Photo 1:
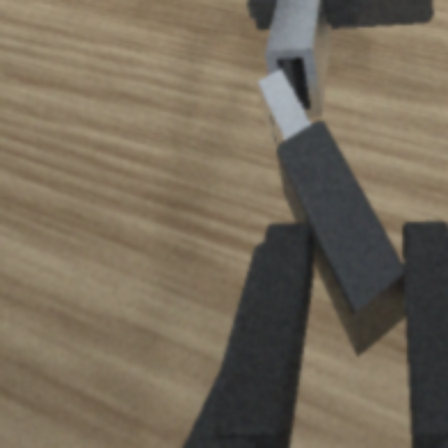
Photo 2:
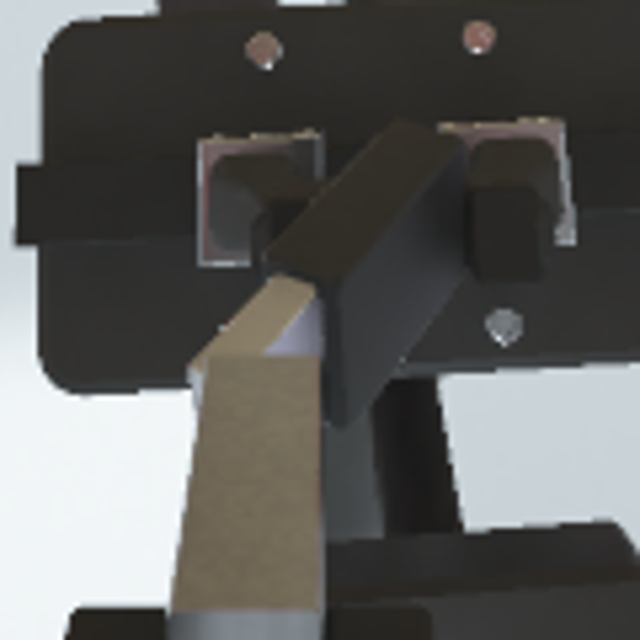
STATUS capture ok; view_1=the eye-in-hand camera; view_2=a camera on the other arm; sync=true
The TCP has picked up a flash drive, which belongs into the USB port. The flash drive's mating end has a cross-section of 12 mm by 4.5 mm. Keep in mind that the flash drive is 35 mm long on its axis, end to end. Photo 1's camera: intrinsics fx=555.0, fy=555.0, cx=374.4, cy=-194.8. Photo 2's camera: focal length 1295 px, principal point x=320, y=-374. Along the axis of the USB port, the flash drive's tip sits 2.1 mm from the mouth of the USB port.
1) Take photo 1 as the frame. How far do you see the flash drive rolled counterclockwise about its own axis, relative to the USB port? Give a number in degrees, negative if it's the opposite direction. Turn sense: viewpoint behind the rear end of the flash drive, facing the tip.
-1

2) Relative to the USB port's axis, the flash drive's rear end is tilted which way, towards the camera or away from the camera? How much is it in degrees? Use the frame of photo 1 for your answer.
1° away

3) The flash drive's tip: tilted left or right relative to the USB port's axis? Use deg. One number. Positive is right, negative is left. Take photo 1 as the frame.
-33

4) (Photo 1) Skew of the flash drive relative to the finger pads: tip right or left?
Left

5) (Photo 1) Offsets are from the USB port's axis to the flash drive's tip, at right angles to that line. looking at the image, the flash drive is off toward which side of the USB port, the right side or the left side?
the left side

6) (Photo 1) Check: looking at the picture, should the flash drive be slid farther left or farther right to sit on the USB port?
Farther right

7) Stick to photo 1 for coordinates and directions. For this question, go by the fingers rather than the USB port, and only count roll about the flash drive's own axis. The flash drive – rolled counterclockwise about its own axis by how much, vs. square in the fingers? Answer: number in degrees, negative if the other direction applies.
0
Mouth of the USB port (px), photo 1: x=294, y=84
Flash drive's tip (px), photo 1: x=272, y=95
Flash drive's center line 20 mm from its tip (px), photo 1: x=326, y=203
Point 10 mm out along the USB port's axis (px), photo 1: x=285, y=135
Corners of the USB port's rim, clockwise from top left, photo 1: x=276, y=58, x=303, y=57, x=311, y=109, x=285, y=111
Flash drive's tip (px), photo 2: x=217, y=446
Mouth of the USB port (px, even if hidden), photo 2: x=263, y=464
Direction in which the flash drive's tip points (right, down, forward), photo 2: [-0.52, 0.17, -0.84]
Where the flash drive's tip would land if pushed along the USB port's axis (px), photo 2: x=215, y=464
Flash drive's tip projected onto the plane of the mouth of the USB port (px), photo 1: x=274, y=85
